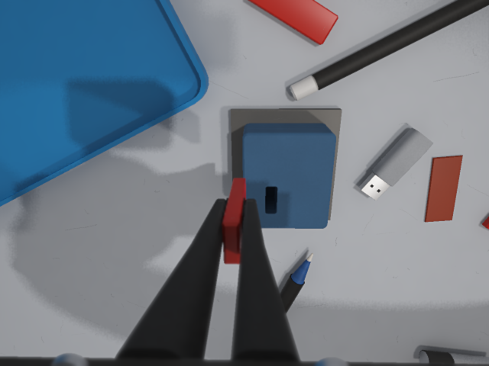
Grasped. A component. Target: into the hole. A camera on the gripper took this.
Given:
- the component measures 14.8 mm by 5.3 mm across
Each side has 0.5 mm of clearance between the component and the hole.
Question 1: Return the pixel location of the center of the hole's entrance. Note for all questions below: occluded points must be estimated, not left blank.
[271, 200]
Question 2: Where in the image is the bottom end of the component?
[240, 193]
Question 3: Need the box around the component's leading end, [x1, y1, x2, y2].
[235, 178, 244, 207]
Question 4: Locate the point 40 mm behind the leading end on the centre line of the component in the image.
[232, 239]
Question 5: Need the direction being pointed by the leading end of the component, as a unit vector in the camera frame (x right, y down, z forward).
[0.05, -0.33, 0.94]
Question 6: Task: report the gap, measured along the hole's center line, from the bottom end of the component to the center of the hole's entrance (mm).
24.3 mm
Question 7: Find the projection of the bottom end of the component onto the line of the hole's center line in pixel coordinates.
[273, 223]
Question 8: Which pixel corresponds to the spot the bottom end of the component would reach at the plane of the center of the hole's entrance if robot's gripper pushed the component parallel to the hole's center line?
[242, 173]
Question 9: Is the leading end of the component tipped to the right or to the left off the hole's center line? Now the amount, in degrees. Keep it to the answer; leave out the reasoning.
Right, 1°
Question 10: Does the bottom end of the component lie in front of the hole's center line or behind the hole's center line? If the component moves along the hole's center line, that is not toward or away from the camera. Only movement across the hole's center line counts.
In front
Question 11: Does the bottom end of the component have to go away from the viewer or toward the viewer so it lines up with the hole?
Away
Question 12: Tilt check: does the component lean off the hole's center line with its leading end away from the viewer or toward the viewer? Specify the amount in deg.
Away, 3°
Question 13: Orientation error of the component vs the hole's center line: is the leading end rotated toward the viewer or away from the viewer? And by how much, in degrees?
Away, 3°
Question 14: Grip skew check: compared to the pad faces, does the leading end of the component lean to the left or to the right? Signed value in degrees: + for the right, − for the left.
1
